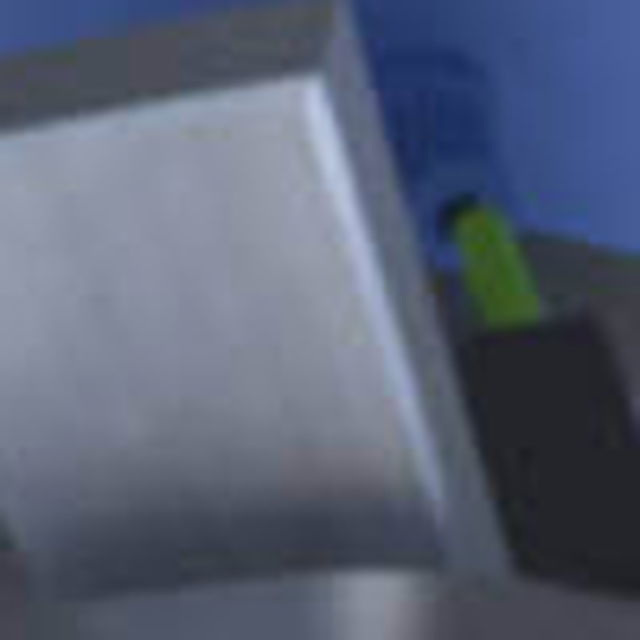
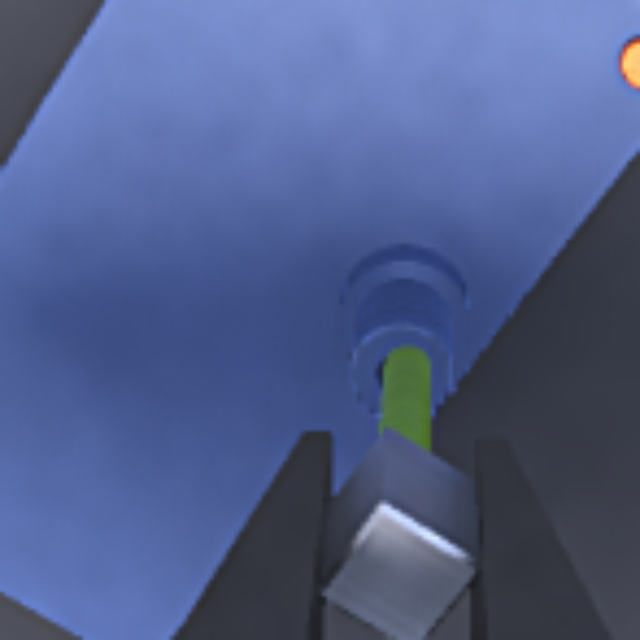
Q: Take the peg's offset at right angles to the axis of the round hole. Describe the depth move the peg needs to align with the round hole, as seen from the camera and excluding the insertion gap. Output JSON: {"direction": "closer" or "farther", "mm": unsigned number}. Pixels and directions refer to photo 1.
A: {"direction": "closer", "mm": 0.7}
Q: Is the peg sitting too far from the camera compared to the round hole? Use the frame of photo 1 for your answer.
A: Yes
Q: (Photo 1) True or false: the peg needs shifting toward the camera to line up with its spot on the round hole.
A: True
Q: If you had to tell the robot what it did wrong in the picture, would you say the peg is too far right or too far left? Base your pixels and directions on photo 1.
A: I'd say it's too far right.
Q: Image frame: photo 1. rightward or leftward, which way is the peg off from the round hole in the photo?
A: rightward
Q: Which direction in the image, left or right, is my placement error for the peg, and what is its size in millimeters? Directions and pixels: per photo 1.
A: Right, 1.2 mm
